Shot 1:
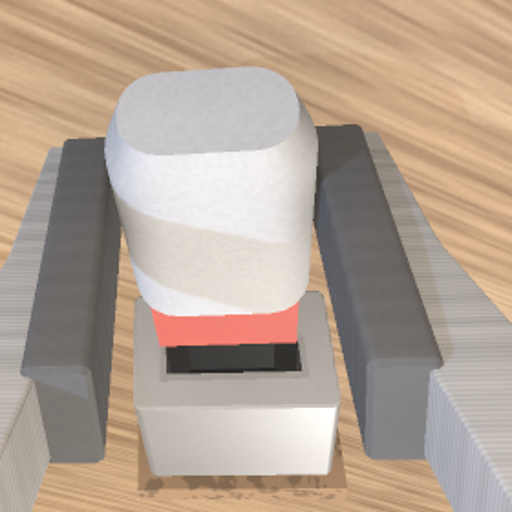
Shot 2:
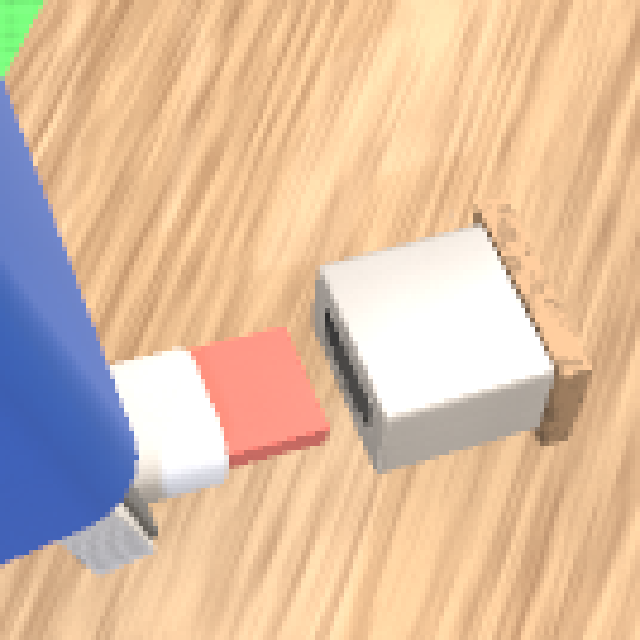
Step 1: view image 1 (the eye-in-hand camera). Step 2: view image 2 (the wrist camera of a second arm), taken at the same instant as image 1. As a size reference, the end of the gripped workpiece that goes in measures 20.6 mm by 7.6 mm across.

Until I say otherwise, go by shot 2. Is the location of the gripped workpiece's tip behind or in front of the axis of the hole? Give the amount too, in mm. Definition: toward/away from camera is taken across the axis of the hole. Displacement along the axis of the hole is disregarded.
behind, 0.4 mm
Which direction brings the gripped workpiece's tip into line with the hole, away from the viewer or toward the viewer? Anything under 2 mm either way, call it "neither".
neither
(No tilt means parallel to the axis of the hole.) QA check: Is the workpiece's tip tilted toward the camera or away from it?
The tip is tilted 3° away from the camera.
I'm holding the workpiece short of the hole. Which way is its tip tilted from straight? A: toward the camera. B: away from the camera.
B
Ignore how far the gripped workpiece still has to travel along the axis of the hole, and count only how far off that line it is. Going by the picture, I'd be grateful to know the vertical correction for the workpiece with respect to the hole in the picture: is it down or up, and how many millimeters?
Up, 0.9 mm
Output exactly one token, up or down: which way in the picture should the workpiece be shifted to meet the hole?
up
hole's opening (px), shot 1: (231, 347)
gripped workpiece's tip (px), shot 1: (225, 320)
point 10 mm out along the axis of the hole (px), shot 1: (229, 317)
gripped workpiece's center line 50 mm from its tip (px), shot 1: (208, 137)
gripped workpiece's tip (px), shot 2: (304, 388)
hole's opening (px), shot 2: (347, 370)
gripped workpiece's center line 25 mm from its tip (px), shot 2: (159, 426)
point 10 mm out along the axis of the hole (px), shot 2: (289, 386)
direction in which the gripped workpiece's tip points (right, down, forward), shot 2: [0.95, -0.26, 0.20]
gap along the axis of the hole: 7.6 mm
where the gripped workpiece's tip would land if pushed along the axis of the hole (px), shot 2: (348, 376)
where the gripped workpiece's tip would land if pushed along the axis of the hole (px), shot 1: (227, 342)
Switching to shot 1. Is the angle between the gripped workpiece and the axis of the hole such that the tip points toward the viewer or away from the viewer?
away
